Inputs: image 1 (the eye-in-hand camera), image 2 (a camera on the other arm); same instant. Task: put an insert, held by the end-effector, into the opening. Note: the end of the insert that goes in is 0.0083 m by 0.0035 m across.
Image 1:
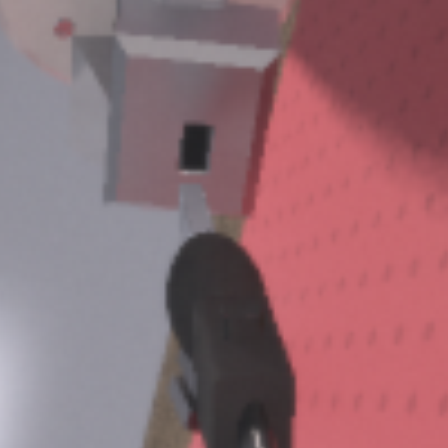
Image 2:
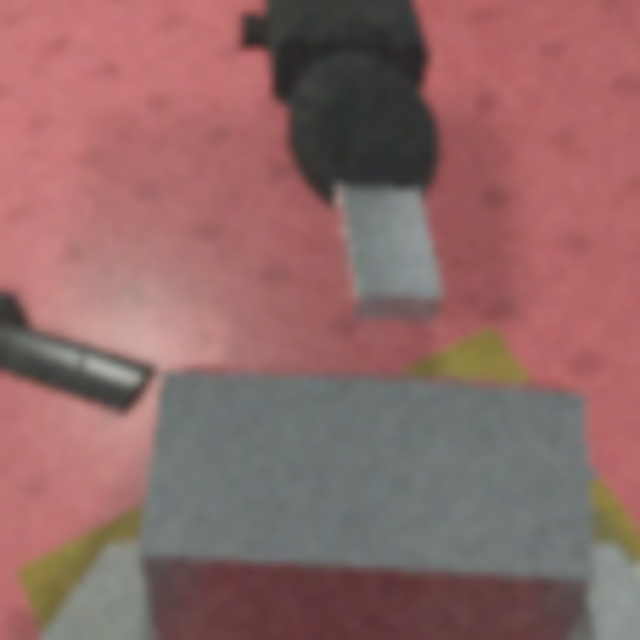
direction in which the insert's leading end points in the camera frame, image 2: [0.07, 0.84, -0.55]
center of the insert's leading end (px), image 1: (190, 206)
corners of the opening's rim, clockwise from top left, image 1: (184, 123), (213, 126), (206, 174), (178, 171)
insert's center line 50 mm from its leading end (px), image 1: (244, 403)
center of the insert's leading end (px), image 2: (397, 308)

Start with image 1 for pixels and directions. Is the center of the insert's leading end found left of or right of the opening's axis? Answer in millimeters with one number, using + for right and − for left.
0
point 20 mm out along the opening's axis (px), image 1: (189, 219)
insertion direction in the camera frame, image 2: [-0.06, 0.91, -0.40]

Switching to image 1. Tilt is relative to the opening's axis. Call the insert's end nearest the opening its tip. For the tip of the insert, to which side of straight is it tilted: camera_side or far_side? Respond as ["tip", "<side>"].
["tip", "far_side"]

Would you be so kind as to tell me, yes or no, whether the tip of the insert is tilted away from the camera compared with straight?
Yes
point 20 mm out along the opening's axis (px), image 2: (395, 278)
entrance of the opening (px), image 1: (195, 149)
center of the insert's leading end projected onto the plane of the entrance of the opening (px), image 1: (194, 150)
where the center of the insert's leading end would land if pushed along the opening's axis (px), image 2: (393, 454)
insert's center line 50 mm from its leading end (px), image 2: (340, 28)

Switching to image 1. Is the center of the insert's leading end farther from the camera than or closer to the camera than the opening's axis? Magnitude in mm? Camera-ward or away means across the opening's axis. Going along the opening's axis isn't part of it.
0 mm
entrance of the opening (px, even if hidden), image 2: (391, 455)
